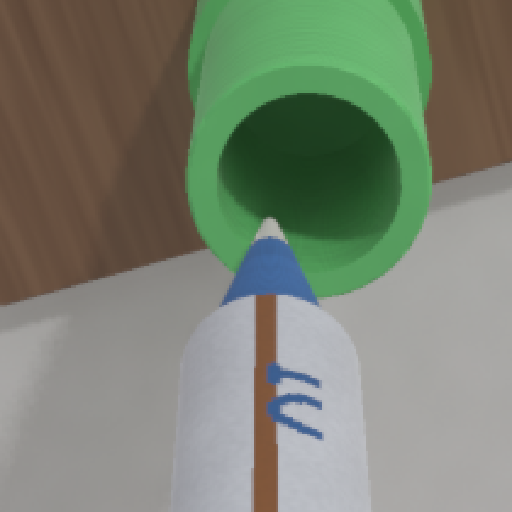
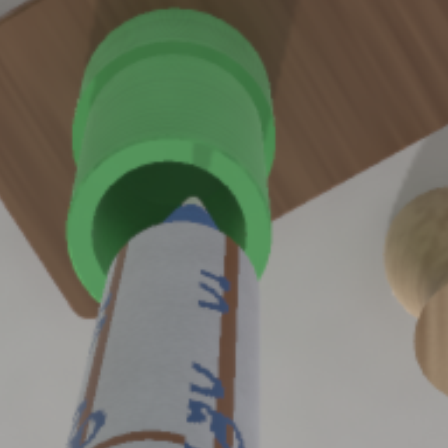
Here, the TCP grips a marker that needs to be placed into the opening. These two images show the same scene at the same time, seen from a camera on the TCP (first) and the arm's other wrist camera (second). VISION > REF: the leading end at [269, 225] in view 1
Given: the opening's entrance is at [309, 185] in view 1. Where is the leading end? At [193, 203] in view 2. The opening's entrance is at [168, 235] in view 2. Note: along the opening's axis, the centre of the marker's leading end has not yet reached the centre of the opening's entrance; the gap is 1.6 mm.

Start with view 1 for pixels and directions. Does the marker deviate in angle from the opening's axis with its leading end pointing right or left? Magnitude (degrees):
left, 1.2°

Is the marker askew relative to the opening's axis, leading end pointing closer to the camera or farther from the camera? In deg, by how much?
closer, 2.9°

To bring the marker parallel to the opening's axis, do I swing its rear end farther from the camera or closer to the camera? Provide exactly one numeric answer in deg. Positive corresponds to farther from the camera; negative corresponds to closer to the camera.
-2.9

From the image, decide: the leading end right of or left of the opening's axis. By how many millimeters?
left, 4 mm

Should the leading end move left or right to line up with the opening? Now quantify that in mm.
right, 4 mm

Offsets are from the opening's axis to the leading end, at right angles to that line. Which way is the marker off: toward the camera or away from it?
Away from the camera, 4 mm.

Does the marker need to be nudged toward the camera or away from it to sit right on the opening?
Toward it
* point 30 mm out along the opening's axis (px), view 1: [308, 292]
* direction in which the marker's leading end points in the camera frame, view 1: [-0.03, -0.60, 0.80]
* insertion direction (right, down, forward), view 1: [-0.01, -0.56, 0.83]
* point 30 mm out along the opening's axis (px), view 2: [164, 327]
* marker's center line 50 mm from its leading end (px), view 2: [176, 346]
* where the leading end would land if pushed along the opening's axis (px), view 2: [193, 199]
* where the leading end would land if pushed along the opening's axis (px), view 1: [270, 220]
